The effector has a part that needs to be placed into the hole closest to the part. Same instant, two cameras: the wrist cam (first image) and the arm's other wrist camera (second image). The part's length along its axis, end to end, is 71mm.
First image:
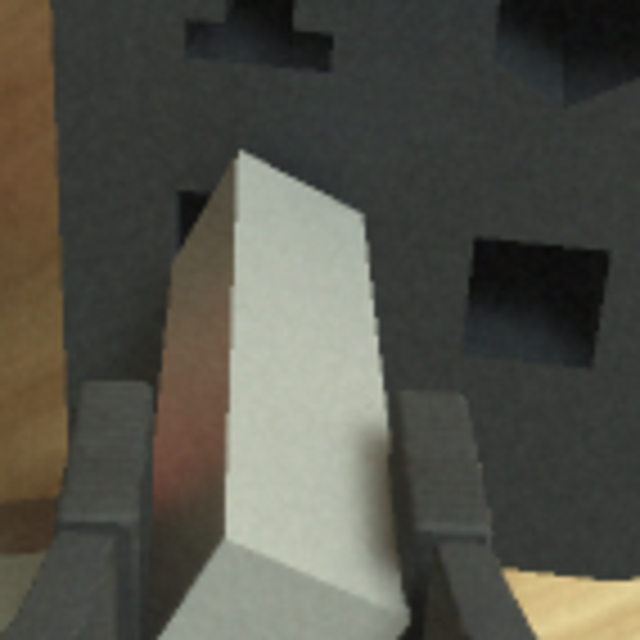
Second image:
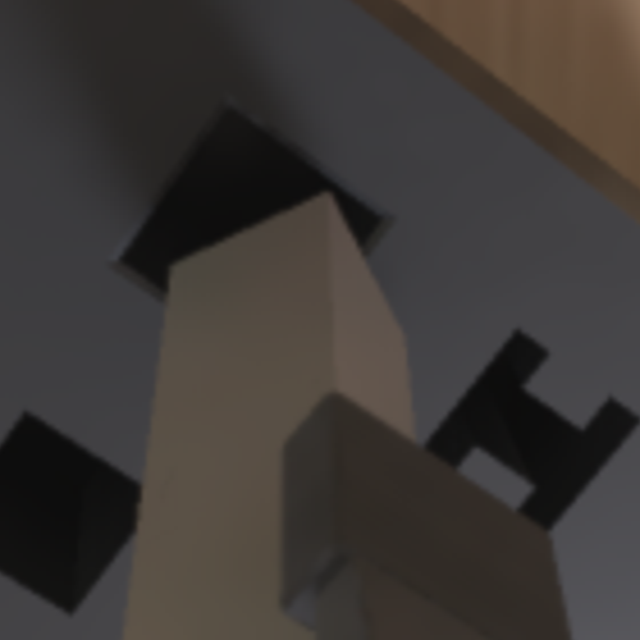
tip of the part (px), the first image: (266, 239)
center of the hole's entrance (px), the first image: (250, 273)
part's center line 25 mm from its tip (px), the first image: (267, 349)
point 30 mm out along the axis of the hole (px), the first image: (202, 414)
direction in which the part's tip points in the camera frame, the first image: [-0.04, -0.54, 0.84]
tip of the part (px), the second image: (289, 301)
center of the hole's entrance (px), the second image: (251, 241)
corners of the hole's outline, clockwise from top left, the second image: (229, 106), (385, 220), (272, 368), (117, 262)
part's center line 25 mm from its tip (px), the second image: (288, 433)
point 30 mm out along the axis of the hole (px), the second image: (268, 343)
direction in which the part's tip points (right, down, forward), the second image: [-0.04, -0.54, 0.84]
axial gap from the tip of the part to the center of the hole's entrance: 2.2 mm
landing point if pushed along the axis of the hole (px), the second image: (288, 294)
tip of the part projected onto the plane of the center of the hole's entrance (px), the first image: (269, 230)

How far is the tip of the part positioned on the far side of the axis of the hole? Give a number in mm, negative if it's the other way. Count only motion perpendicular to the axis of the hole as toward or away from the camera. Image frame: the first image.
-6.0

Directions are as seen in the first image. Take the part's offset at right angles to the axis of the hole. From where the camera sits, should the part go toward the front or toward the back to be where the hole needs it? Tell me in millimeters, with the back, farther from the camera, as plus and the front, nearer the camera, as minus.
+6.0 mm

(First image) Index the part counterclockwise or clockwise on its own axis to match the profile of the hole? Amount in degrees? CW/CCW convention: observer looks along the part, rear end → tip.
26° counterclockwise

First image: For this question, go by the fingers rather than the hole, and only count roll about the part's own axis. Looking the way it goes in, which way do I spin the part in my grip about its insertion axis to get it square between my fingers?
Counterclockwise

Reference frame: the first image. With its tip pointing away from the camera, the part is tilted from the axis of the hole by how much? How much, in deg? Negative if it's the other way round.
4

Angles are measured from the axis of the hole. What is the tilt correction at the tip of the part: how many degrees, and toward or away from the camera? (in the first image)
4° toward the camera

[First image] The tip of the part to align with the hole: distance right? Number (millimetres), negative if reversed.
-0.6

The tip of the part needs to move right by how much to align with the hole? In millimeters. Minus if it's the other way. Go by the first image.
-0.6

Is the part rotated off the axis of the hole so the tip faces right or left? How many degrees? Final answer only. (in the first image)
8° left

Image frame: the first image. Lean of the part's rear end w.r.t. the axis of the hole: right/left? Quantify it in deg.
8° right

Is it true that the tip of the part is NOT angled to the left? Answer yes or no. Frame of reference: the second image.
yes

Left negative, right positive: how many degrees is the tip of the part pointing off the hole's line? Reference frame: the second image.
5°
